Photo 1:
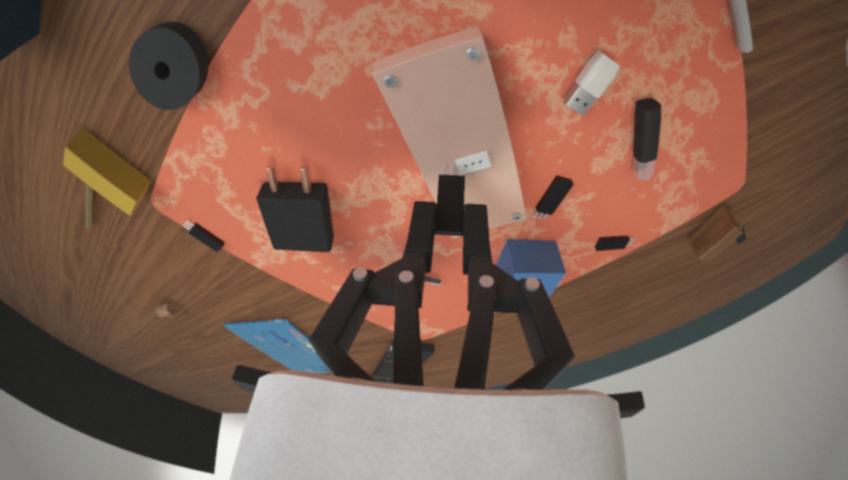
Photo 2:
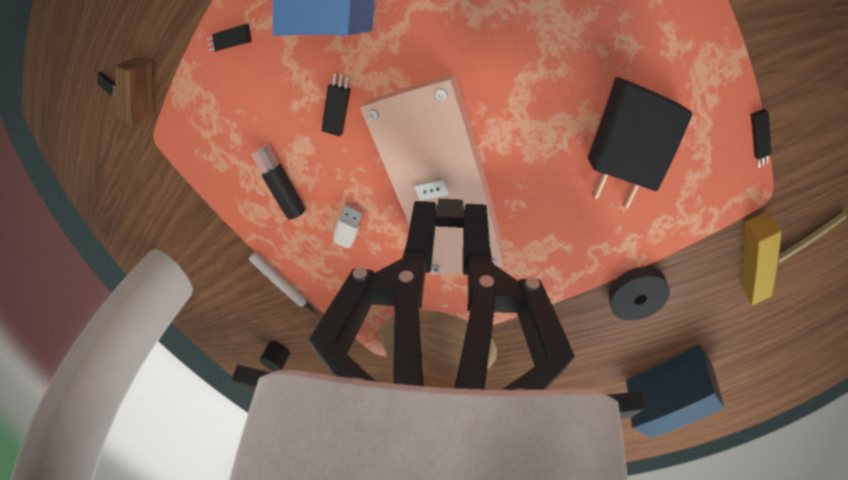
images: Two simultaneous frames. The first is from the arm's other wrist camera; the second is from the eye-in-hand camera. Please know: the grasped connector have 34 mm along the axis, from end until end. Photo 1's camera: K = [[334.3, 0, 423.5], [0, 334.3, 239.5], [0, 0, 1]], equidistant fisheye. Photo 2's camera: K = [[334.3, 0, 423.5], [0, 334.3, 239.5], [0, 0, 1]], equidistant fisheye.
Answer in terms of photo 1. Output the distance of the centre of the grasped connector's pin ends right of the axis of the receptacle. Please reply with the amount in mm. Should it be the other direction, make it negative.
-9.7
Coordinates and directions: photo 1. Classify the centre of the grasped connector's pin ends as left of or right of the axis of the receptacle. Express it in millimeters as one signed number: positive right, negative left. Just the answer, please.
-9.7
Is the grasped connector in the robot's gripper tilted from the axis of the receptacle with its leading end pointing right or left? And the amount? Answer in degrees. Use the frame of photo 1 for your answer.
right, 10°
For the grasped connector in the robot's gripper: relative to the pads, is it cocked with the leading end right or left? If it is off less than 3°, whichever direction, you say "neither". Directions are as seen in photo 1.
neither
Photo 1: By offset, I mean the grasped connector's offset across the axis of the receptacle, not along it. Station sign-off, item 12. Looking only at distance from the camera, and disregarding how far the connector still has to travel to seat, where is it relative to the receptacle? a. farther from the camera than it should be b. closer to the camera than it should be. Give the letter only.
b
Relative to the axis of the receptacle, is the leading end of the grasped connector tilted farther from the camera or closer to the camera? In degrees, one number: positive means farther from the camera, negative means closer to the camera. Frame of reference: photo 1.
-15
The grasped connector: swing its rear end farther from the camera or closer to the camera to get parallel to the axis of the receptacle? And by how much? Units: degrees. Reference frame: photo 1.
closer, 15°
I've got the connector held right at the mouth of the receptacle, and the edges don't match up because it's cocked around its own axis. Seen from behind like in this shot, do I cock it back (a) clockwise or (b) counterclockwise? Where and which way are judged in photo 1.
b
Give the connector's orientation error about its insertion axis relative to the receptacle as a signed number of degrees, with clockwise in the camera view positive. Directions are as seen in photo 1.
18°
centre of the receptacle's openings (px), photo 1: (473, 164)
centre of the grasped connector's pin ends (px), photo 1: (452, 165)
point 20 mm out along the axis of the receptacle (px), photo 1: (479, 193)
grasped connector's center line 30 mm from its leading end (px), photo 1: (449, 225)
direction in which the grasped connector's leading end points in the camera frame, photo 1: [0.08, -0.92, 0.39]
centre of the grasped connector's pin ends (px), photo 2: (450, 199)
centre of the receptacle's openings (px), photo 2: (431, 190)
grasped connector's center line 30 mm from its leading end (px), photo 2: (449, 219)
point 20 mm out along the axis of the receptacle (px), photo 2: (422, 212)
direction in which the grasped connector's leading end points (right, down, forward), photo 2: [0.09, -0.37, 0.92]
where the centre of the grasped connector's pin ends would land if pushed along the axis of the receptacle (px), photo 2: (451, 196)
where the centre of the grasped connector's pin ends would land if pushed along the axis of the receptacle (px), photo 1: (451, 161)
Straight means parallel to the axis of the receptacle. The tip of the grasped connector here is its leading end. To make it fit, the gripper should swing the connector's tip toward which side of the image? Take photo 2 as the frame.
Right
